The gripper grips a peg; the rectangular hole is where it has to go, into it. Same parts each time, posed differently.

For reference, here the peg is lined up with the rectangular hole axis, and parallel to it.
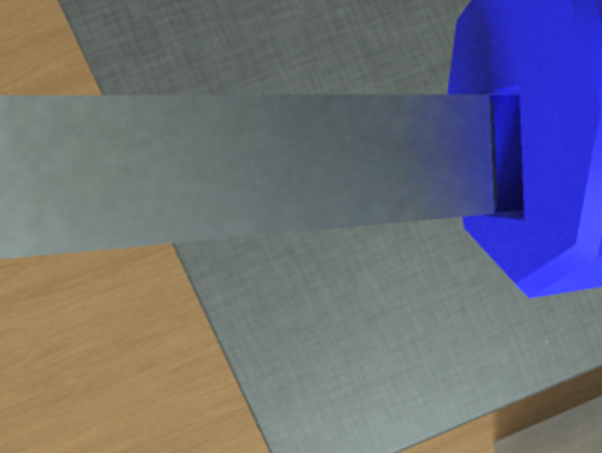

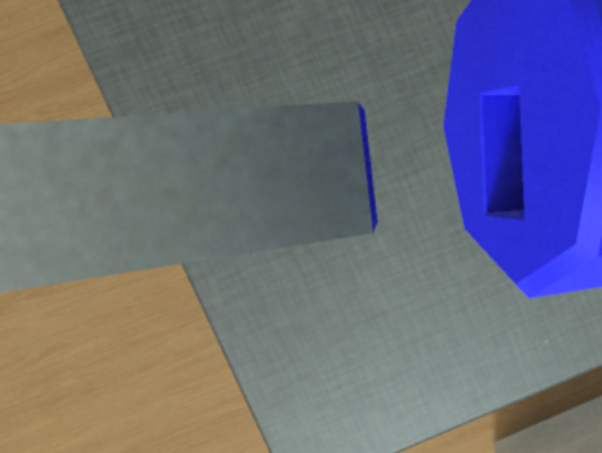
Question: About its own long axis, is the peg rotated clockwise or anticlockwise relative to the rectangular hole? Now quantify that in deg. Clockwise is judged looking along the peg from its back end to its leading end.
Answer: 3.9° anticlockwise
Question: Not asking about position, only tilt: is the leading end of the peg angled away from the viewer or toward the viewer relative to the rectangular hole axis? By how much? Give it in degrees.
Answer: 0.2° away
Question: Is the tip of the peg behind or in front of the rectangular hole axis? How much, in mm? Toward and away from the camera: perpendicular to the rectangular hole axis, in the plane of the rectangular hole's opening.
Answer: 1.3 mm in front
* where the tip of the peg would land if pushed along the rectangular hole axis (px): (506, 161)

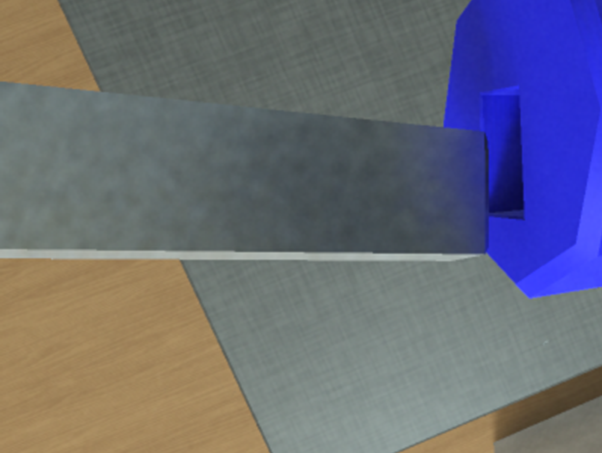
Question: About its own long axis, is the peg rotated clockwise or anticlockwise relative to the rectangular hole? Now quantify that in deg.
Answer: 9.6° anticlockwise
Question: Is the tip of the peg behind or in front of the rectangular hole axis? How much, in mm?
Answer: 2.3 mm in front
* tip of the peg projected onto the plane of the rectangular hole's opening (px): (512, 194)

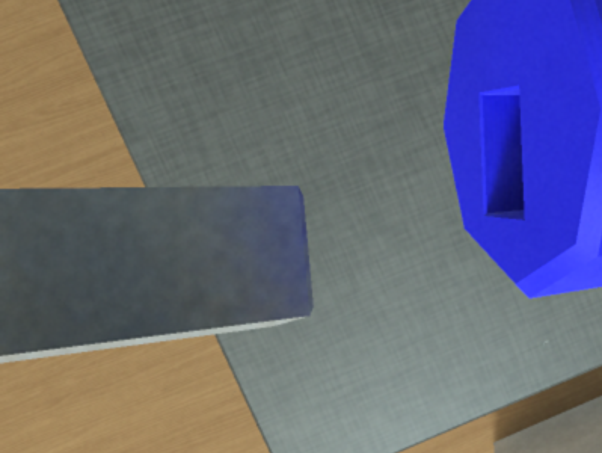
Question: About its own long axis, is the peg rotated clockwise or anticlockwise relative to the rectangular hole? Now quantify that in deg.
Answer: 13.9° anticlockwise
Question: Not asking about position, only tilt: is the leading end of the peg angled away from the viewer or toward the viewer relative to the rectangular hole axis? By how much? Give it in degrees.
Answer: 12.2° away
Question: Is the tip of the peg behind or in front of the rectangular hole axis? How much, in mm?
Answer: 4.1 mm behind
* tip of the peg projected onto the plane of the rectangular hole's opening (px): (489, 235)

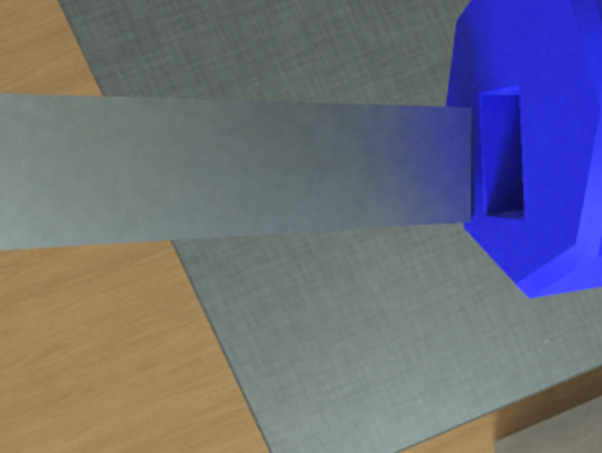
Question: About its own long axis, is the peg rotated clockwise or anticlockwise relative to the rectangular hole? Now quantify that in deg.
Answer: 1.7° clockwise
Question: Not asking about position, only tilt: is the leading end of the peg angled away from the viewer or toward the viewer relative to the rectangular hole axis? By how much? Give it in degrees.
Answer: 1.2° away
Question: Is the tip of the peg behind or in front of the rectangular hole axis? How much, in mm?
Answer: 4.4 mm behind
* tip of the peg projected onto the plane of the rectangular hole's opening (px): (483, 162)

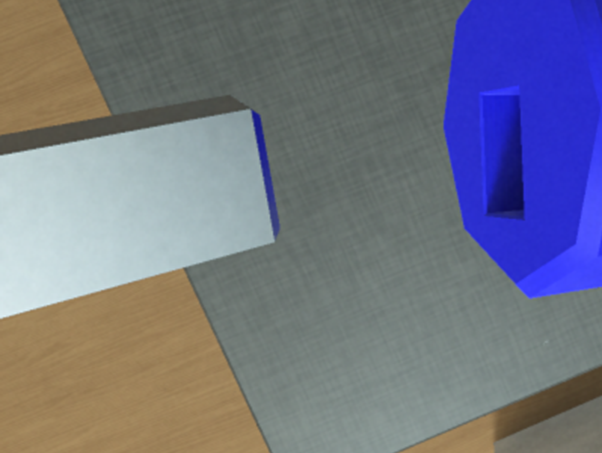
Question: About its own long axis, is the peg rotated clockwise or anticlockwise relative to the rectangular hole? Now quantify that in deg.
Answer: 13.4° clockwise
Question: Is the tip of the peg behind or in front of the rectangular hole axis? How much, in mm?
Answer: 0.5 mm in front
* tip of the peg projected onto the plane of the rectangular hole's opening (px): (502, 153)

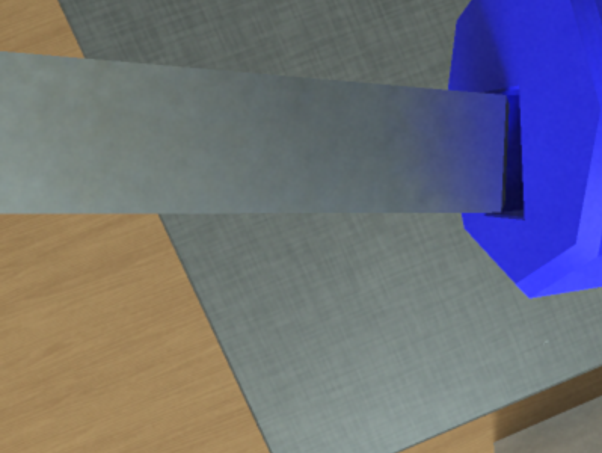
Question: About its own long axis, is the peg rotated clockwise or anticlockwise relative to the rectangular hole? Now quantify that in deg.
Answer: 1.6° clockwise
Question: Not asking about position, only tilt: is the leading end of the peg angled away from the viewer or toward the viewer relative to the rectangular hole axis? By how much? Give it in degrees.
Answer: 0.0°
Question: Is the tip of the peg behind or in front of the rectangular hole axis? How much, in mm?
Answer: 0.5 mm behind
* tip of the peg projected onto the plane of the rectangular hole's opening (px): (498, 153)

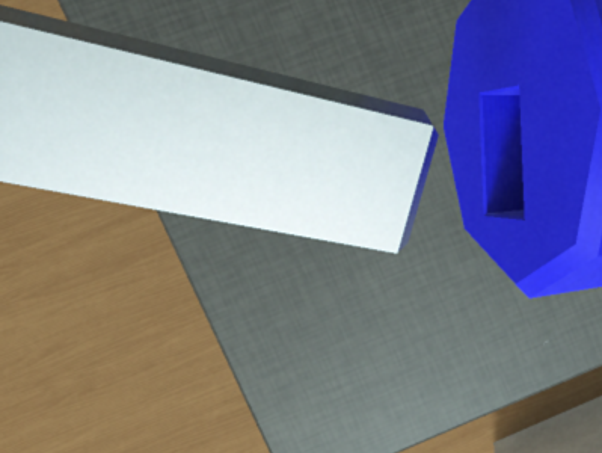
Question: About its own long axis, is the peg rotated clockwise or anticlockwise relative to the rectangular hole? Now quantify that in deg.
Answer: 16.3° clockwise
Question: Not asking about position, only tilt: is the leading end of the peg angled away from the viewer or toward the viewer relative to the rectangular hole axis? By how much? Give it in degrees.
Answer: 11.6° toward
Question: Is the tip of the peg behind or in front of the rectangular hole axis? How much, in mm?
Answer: 5.2 mm in front
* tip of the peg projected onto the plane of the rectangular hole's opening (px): (524, 173)
